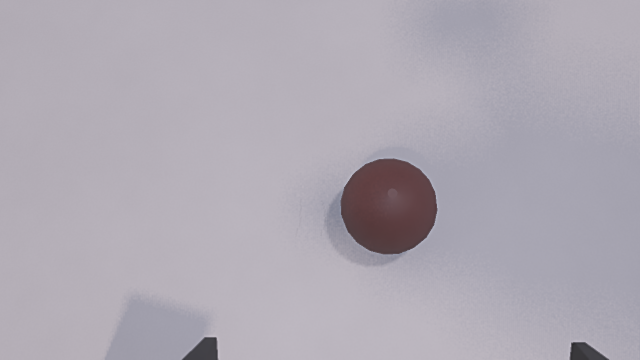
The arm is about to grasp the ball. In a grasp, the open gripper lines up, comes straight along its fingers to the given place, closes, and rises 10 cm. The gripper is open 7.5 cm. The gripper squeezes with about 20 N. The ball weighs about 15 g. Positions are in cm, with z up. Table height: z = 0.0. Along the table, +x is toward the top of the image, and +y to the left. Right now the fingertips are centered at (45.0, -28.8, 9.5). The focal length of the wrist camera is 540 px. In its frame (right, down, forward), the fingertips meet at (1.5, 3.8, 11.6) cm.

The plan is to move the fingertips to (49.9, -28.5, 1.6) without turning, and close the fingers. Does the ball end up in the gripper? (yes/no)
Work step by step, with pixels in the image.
Open fingertips: (263, 216) and (461, 217)
Their height above the table: 1.6 cm
Way in: clear.
The fingers overlap it by 1.8 cm from their tips.
Width at the pads: 3.5 cm
Once gripped, the pads press on it head-on.
Weight: about 15 g
Center of mass: (388, 206)
The pads can hold that.
Answer: yes

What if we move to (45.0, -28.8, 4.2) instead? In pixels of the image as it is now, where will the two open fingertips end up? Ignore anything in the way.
(255, 351) and (501, 355)

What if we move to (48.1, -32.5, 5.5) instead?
(375, 244) and (630, 245)

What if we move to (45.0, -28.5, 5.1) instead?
(242, 351) and (499, 355)

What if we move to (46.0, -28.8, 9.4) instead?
(221, 305) and (560, 308)

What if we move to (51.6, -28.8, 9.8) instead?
(229, 72) and (537, 70)

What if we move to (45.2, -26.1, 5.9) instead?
(154, 343) and (420, 347)
